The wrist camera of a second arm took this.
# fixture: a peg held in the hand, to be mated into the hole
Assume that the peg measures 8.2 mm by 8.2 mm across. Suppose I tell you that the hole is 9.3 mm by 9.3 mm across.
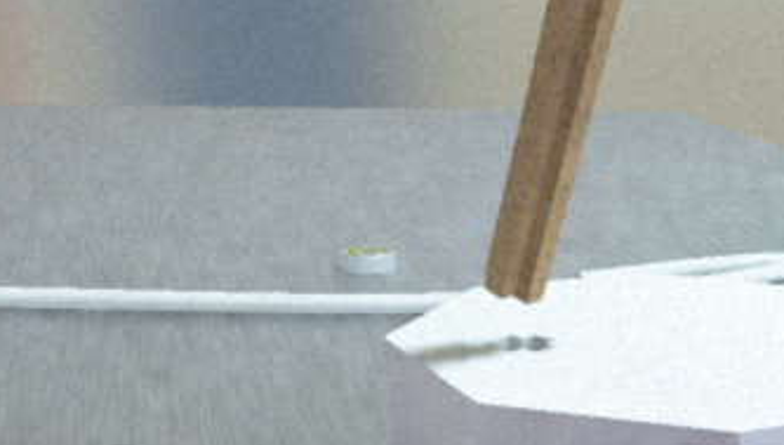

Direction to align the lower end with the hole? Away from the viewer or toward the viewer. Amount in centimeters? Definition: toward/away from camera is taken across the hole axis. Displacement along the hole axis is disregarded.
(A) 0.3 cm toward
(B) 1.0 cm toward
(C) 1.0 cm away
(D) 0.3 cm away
D
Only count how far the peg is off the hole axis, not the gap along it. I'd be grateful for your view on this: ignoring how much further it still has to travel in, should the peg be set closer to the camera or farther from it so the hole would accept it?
farther
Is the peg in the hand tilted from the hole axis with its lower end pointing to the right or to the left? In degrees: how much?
13.6 degrees left
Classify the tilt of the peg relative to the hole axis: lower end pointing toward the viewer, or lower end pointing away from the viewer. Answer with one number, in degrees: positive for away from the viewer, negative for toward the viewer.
12.7
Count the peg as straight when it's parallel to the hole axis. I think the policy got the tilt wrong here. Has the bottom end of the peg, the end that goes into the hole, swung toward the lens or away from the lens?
away
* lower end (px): [512, 291]
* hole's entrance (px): [522, 342]
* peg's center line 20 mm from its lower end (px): [546, 155]
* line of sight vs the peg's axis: 64.9 degrees
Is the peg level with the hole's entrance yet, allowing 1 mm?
no
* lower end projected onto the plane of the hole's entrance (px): [513, 347]
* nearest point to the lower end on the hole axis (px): [521, 286]
